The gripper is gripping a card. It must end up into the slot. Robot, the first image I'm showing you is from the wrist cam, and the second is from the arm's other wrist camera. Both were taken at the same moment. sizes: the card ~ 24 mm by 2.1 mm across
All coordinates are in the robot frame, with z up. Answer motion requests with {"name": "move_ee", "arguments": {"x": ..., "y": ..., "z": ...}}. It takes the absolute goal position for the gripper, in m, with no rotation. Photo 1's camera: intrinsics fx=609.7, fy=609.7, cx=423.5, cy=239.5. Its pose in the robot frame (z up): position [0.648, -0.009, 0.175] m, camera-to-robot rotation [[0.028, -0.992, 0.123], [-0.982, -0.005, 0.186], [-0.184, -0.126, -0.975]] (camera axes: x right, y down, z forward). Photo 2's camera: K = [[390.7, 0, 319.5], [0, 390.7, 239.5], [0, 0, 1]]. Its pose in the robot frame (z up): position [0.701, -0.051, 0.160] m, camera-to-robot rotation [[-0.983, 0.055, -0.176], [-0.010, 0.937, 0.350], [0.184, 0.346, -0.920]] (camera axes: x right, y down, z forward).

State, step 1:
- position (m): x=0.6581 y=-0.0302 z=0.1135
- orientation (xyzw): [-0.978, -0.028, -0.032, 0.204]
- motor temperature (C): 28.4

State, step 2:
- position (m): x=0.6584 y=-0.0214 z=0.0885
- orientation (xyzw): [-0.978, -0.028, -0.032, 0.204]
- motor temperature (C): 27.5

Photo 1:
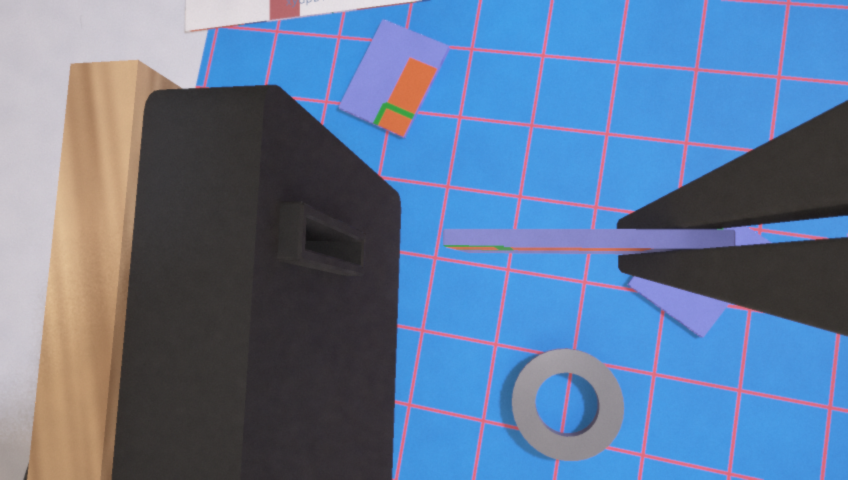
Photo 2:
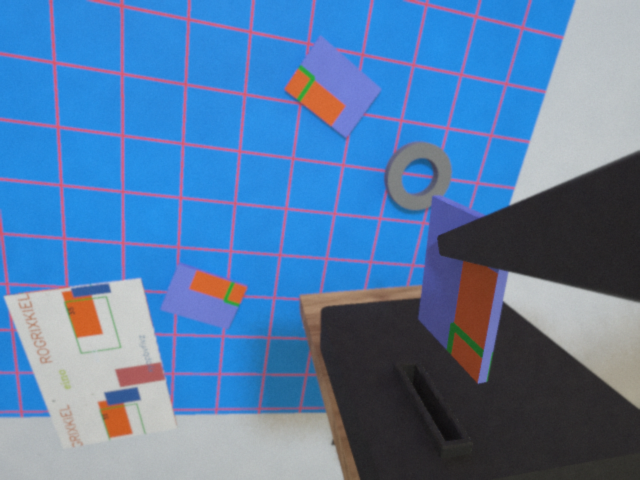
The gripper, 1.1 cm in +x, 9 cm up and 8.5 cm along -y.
{"name": "move_ee", "arguments": {"x": 0.6694, "y": -0.1064, "z": 0.1785}}
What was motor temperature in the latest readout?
27.5 C
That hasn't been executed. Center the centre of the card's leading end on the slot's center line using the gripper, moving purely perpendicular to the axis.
{"name": "move_ee", "arguments": {"x": 0.6587, "y": -0.0214, "z": 0.0834}}
